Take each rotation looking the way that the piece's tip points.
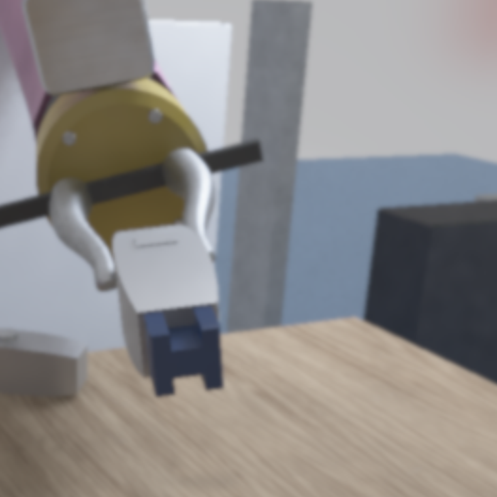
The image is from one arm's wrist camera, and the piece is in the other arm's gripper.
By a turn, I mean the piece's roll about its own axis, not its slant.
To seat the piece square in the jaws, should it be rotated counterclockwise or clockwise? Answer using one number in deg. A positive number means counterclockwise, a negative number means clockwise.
-8
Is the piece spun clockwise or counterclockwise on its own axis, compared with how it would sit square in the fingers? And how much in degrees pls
counterclockwise, 8°
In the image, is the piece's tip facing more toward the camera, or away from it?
toward
